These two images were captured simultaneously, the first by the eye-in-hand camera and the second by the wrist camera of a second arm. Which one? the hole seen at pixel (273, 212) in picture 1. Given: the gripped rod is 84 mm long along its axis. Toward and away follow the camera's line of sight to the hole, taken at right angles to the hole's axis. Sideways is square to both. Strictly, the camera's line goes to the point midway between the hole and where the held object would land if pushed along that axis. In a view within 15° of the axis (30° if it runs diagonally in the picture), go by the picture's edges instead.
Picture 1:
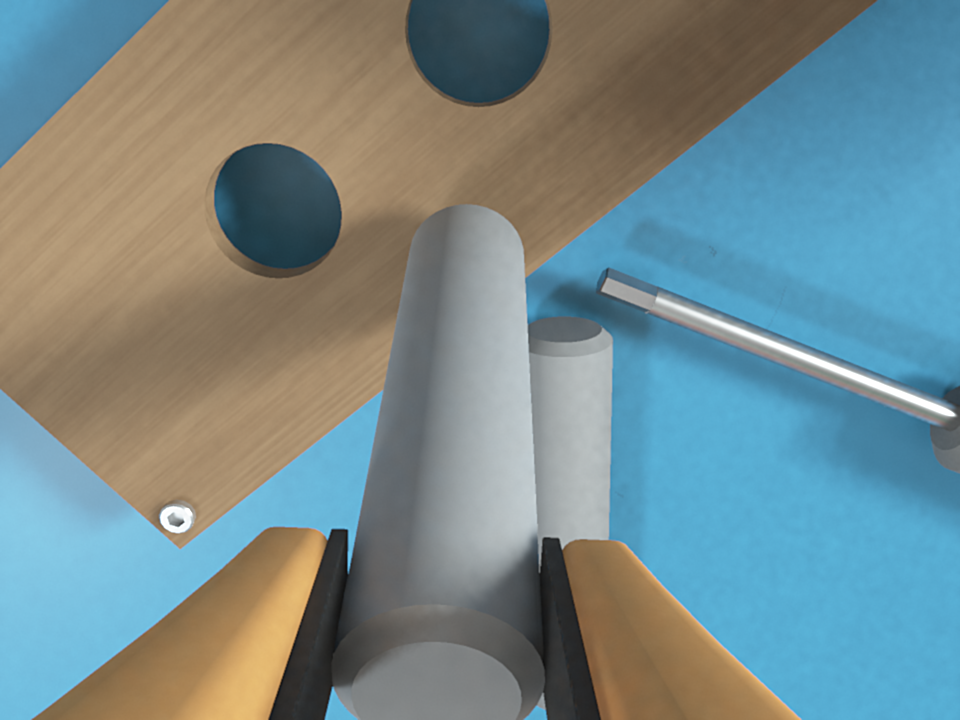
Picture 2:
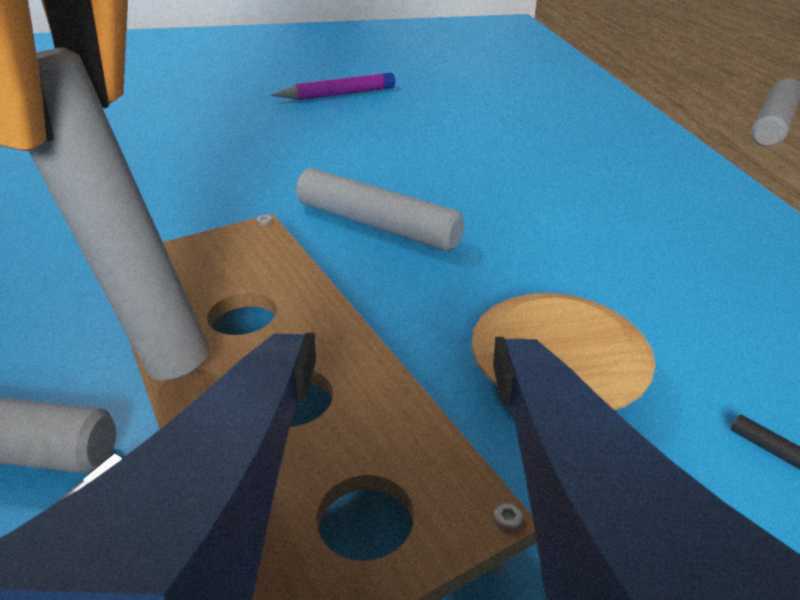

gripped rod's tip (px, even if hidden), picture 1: x=467, y=252
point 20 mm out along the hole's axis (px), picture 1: x=244, y=243
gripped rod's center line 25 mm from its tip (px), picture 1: x=461, y=332
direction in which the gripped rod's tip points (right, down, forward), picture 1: [0.02, -0.54, 0.84]
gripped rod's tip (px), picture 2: x=180, y=363
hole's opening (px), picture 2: x=242, y=313
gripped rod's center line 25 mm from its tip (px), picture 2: x=145, y=290
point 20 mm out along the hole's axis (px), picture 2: x=232, y=262
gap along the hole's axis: 5.7 mm
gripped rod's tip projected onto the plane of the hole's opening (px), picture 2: x=185, y=378
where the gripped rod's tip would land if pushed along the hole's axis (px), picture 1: x=467, y=243

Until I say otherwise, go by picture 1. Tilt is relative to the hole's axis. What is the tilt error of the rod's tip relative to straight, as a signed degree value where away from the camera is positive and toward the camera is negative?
-10°

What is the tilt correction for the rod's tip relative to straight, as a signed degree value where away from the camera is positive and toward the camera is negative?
+10°

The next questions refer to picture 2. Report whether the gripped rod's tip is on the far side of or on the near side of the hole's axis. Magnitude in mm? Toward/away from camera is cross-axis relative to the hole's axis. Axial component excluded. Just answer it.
near side, 24.5 mm

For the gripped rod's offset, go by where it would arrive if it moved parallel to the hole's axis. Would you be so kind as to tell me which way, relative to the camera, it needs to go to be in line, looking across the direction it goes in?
Away from the camera
